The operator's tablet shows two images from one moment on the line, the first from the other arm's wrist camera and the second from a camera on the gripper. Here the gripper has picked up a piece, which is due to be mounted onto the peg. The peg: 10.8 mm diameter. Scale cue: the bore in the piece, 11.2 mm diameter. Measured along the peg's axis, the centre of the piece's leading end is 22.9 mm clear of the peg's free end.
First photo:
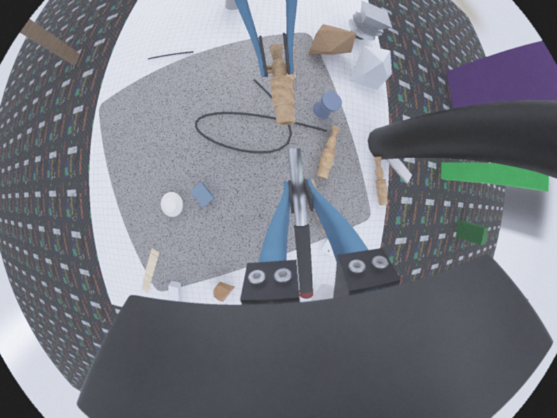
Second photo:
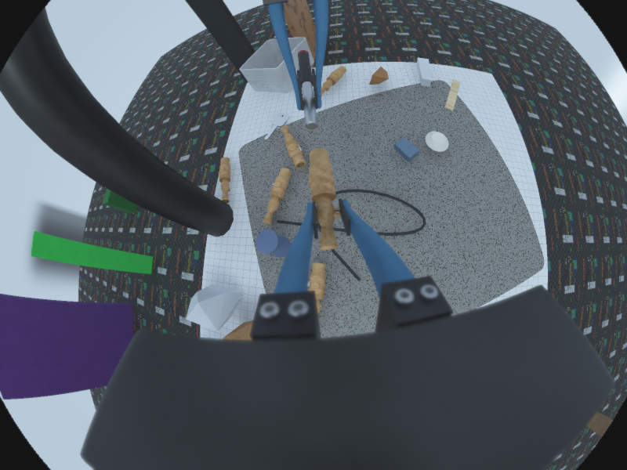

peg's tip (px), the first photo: (293, 147)
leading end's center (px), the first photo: (286, 123)
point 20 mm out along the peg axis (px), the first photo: (290, 123)
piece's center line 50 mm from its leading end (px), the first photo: (279, 72)
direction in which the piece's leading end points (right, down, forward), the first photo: [0.11, 0.97, 0.21]
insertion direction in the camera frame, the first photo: [0.12, 0.97, 0.23]
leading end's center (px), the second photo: (318, 153)
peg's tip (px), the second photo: (311, 126)
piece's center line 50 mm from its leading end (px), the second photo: (325, 208)
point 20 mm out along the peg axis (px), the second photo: (313, 143)
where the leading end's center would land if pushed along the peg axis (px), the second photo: (316, 133)
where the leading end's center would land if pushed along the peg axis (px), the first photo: (289, 149)

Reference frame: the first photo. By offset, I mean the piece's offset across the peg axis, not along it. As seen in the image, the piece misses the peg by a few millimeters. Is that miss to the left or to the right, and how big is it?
To the left, 3.8 mm

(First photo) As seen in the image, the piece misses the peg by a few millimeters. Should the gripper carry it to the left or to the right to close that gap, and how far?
To the right, 3.8 mm

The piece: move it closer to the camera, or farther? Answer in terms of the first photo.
Closer

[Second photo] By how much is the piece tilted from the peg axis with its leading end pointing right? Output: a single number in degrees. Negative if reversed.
0
